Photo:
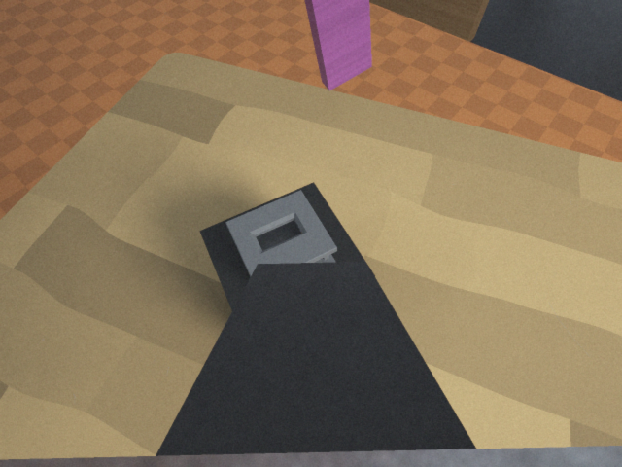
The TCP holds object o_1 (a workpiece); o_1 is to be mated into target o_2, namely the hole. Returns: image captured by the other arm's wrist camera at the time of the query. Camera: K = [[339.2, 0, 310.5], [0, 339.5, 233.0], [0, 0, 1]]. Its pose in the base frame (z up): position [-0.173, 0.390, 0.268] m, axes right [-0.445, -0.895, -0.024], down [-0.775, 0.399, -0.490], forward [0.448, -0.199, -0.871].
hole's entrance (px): [278, 232]

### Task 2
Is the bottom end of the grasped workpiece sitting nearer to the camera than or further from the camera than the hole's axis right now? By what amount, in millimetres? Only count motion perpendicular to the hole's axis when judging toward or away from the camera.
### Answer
further, 22 mm

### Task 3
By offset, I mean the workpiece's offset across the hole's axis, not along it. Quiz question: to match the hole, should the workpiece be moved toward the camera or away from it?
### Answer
Toward it

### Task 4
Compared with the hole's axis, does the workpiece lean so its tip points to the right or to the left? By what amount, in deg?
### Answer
right, 10°

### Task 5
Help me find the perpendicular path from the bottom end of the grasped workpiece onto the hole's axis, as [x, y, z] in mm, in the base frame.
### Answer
[-7.7, 37.7, 0.0]

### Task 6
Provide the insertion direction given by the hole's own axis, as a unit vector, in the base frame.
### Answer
[0.00, 0.00, -1.00]

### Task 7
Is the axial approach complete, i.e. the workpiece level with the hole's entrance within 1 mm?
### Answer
no
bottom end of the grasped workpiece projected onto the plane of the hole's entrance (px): [338, 192]
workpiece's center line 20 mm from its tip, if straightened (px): [351, 15]

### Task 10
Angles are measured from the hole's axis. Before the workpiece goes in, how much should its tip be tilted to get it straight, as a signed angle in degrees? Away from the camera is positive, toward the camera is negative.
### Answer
-6°
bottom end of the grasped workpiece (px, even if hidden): [346, 75]

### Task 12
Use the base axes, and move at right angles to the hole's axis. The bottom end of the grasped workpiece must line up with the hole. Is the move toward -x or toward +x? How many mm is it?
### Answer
-x, 8 mm
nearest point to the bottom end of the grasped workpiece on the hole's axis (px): [254, 125]
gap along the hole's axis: 68 mm
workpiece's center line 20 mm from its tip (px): [340, 21]

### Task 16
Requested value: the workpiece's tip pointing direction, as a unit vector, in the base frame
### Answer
[0.02, -0.20, -0.98]
